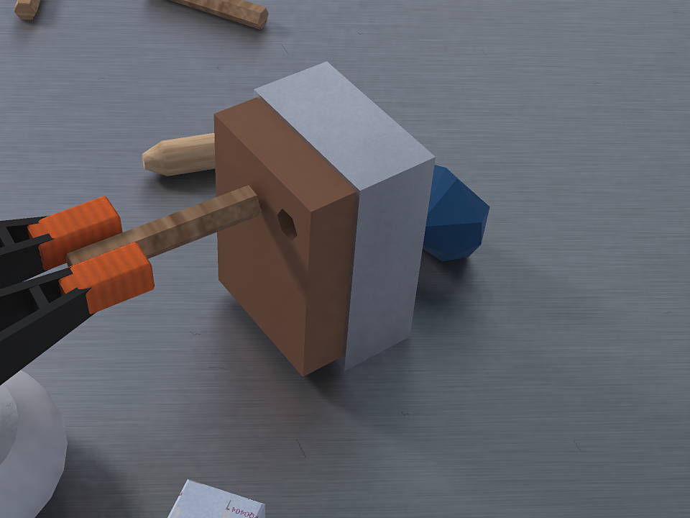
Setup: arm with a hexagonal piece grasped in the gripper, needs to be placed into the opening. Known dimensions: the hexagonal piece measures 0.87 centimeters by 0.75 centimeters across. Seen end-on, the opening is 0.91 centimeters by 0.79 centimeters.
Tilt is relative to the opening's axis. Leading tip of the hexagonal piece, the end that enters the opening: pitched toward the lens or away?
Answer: Toward the lens
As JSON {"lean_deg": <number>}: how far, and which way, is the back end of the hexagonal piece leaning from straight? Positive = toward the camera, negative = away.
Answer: {"lean_deg": -4.9}
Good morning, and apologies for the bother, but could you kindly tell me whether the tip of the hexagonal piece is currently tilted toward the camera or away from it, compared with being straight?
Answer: Toward
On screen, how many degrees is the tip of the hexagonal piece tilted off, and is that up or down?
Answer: 2.3°, down
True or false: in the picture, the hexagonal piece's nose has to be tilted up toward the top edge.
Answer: True
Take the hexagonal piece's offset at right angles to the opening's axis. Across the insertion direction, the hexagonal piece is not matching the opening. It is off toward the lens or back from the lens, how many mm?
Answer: Back from the lens, 9 mm.
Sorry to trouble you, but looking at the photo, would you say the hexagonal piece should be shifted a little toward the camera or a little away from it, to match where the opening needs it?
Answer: toward
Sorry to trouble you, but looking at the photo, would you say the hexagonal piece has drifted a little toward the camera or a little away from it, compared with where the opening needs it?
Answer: away
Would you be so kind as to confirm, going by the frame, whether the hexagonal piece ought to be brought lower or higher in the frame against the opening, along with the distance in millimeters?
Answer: Lower, 9 mm
